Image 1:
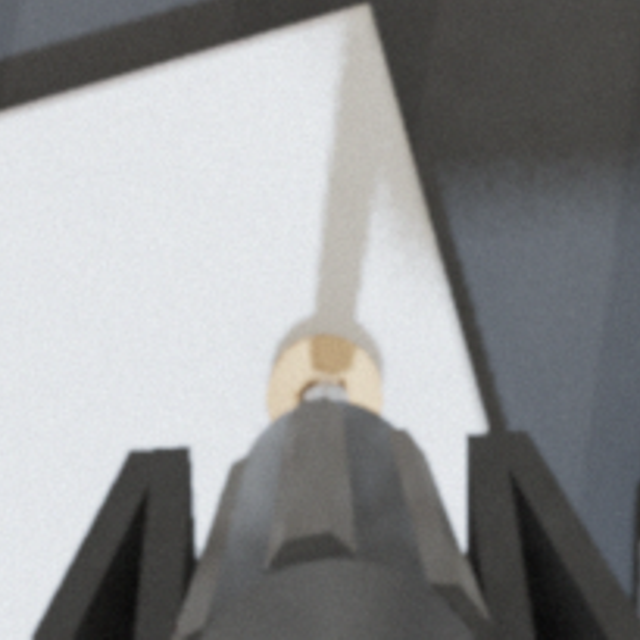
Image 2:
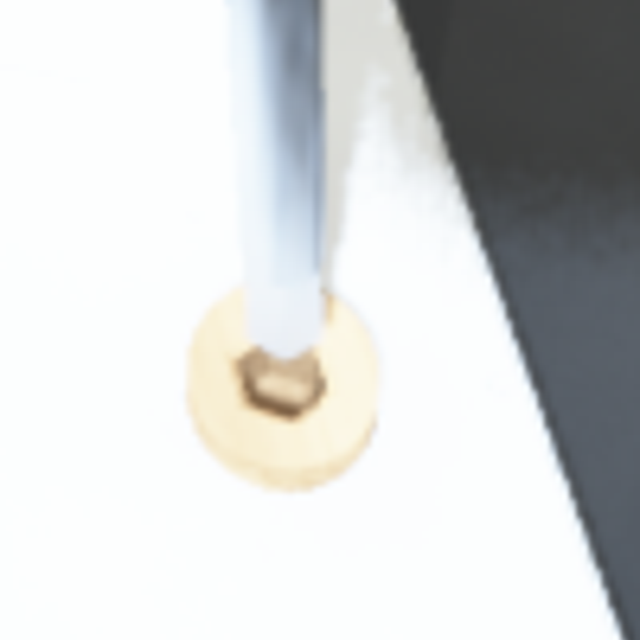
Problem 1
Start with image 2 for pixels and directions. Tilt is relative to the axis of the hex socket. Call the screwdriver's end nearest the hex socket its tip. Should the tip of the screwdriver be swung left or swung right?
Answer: It should be swung left.
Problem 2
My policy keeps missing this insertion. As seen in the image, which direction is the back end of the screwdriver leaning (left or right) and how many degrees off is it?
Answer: Left, 2 degrees
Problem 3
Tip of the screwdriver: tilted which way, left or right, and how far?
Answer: 2° to the right
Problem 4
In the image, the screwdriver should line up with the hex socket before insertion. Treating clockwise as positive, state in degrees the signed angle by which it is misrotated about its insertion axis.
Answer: +14°
